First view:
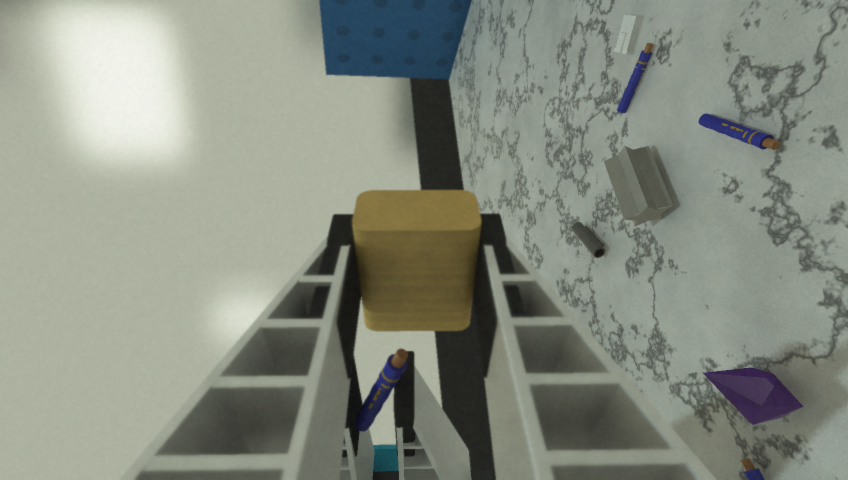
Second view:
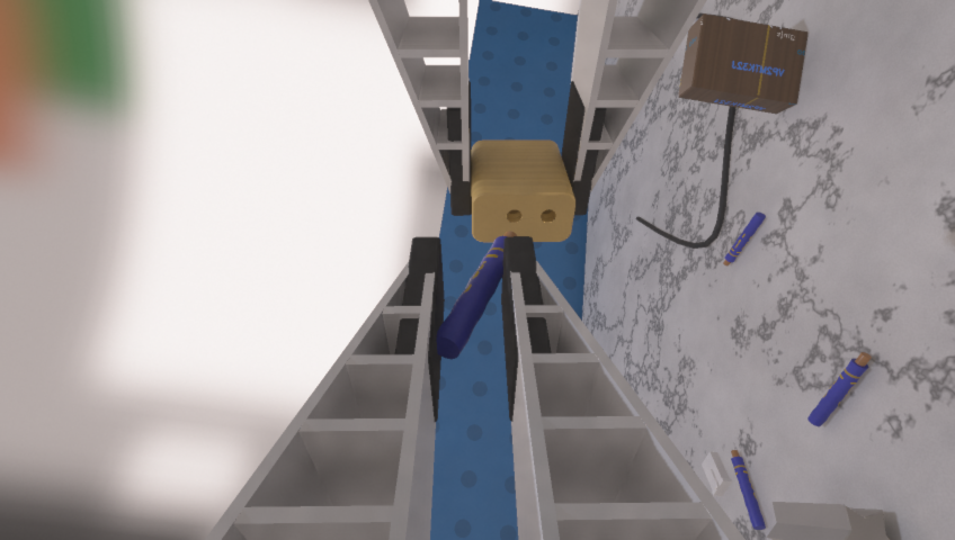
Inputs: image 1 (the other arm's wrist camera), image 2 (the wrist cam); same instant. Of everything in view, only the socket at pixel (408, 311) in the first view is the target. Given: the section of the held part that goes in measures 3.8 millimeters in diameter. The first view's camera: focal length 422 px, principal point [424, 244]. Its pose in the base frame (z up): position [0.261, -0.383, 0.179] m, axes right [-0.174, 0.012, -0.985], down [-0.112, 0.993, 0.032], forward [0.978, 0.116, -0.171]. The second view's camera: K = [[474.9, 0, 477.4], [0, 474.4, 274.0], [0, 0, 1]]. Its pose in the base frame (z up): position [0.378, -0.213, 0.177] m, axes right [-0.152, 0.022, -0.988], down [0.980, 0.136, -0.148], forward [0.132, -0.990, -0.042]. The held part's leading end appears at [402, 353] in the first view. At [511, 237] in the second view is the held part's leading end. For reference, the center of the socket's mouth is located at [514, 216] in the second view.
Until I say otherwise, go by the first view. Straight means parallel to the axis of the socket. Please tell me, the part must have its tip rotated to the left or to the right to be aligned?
To the left.
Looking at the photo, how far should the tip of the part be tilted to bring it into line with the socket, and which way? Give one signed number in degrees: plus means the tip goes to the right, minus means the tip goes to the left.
-22°
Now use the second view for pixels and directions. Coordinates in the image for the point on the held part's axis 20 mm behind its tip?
[484, 282]
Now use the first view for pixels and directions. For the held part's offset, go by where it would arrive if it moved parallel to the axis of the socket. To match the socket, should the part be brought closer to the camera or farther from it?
Farther
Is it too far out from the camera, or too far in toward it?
Too far in toward the camera, 3.2 mm.
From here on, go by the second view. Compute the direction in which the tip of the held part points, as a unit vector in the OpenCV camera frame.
[0.36, -0.58, 0.74]
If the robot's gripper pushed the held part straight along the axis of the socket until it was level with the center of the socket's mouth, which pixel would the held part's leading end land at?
[507, 206]
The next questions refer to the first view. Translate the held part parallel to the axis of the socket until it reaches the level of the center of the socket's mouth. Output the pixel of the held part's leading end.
[401, 320]
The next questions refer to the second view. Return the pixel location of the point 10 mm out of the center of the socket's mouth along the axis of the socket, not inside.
[516, 236]
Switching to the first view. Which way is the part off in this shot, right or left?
It's off to the left.
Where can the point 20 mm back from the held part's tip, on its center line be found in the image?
[381, 390]
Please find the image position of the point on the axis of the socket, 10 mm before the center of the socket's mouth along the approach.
[409, 334]
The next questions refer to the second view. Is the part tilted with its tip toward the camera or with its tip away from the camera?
It's tilted 5° with its tip away from the camera.
